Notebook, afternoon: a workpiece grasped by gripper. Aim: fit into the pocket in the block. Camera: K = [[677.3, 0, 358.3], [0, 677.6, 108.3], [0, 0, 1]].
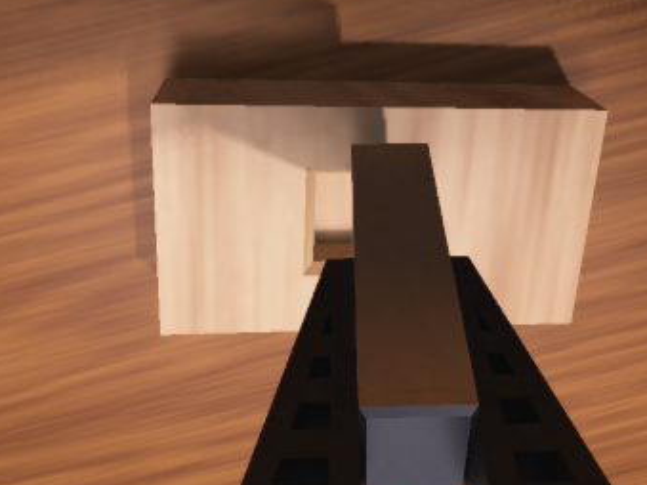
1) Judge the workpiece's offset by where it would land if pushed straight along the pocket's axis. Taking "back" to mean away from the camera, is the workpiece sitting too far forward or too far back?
too far forward

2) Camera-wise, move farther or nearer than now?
Farther

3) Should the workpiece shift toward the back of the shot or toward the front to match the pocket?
Toward the back

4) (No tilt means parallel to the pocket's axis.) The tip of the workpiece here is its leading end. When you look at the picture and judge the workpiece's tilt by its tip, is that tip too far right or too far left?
The tip is too far right.

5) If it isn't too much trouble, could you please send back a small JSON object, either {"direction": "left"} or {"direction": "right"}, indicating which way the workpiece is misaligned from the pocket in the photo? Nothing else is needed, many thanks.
{"direction": "right"}

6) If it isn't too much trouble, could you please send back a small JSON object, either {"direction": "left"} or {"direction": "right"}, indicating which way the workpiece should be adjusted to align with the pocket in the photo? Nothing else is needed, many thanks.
{"direction": "left"}

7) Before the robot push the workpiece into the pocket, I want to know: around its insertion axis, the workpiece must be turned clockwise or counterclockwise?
Clockwise

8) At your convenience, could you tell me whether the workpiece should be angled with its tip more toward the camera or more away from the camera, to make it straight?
Away
